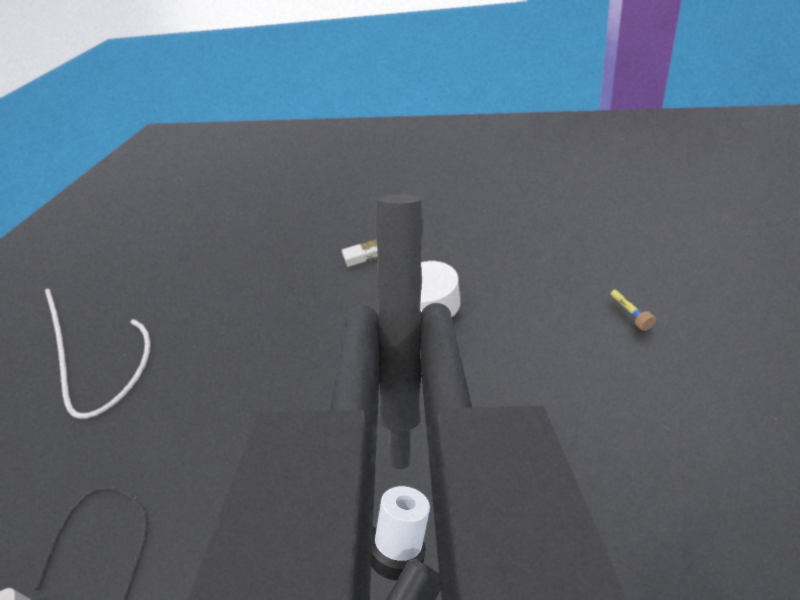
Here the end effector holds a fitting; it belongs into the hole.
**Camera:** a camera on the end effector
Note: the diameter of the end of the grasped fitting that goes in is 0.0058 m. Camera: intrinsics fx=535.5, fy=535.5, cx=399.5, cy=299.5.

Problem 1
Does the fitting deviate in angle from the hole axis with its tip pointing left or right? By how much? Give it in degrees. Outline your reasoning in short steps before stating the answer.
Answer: Tip at (400, 462)
50 mm back along its center line: (399, 298)
If it were straight, that would be at (429, 298)
The difference has a component of 29.0 px left
At about 4.02 px/mm, that's 29.0 / 4.02 = 7.2 mm
Its back end leans asin(7.2 / 50) = 8° that way, so its tip points right
Answer: Right, 8°
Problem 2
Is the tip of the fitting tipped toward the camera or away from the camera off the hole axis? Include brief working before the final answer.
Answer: If it were straight, the fitting would be seen about 53° from end-on
It's seen about 51° from end-on
Its back end leans 53 - 51 = 2° toward the camera, so its tip points away from the camera
Answer: Away
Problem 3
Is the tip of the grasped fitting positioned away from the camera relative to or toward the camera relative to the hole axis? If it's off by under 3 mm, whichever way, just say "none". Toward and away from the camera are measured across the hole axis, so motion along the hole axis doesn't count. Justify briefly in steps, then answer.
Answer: Tip at (400, 462), hole at (405, 502)
Gap along the axis ≈ 20.7 mm
Pushed straight in, it lands at (390, 520)
Its miss has a component of 20.5 px toward the camera
Scale that way ≈ 2.36 px/mm
Offset = 20.5 / 2.36 = 8.7 mm
Answer: Toward
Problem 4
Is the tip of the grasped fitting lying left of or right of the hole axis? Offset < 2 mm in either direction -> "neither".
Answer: Left
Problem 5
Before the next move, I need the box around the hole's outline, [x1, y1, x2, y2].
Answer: [395, 495, 415, 509]
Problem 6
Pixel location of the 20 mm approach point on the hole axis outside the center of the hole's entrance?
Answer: (415, 449)
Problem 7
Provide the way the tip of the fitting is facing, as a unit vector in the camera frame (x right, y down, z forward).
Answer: [0.00, 0.93, 0.37]
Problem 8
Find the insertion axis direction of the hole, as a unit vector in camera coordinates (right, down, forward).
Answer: [-0.14, 0.93, 0.35]
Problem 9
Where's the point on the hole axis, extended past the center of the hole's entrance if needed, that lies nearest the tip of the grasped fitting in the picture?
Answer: (416, 447)
